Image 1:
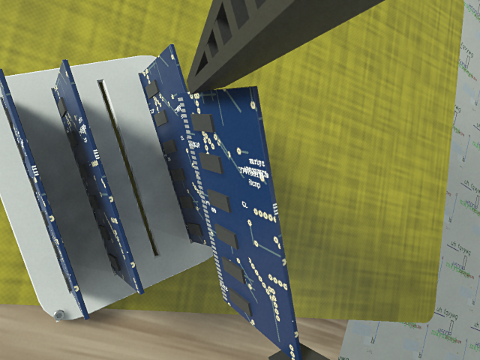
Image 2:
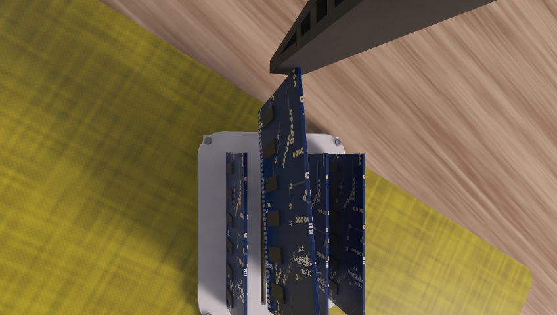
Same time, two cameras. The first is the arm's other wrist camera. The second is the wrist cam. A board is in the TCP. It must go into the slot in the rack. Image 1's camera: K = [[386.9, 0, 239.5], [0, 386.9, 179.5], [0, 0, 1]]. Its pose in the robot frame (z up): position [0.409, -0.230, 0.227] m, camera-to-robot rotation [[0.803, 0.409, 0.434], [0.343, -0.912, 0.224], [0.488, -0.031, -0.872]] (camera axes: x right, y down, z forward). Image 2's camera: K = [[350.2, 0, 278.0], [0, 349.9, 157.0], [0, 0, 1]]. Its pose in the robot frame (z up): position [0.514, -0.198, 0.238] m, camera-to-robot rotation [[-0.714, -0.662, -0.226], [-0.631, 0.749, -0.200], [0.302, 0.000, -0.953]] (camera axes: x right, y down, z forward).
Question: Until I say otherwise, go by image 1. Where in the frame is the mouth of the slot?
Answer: [129, 171]
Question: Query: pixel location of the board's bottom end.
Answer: [204, 204]
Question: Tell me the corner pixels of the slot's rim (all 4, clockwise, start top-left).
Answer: [99, 85], [104, 84], [158, 252], [154, 253]
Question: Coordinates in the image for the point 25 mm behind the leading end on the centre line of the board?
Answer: [235, 219]
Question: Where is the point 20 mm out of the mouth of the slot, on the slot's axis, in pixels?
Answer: [140, 168]
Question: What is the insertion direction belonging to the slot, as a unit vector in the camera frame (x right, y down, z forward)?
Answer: [-0.49, 0.03, 0.87]
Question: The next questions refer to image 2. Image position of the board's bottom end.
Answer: [264, 206]
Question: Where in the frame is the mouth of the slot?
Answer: [263, 228]
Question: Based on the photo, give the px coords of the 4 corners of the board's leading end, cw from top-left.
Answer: [258, 116], [261, 116], [271, 304], [267, 304]
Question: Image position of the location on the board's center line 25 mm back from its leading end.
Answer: [282, 202]
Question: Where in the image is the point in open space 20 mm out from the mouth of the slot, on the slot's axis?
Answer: [272, 235]
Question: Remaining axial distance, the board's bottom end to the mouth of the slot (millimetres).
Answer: 48 mm
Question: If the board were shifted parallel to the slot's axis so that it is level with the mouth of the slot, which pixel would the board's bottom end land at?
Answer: [242, 195]
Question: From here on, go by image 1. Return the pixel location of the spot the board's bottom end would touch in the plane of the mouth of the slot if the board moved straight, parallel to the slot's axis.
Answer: [165, 202]
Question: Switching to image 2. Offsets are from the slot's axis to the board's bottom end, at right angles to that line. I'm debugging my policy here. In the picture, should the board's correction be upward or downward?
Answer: Downward
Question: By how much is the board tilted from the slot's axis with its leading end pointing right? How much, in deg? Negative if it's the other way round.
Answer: -1
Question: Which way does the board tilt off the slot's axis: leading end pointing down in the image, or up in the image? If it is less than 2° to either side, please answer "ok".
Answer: down
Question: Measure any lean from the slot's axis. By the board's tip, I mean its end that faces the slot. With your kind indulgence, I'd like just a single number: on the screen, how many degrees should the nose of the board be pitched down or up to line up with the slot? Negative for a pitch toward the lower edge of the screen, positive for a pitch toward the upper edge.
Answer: +11°
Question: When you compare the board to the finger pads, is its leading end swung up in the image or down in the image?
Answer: down
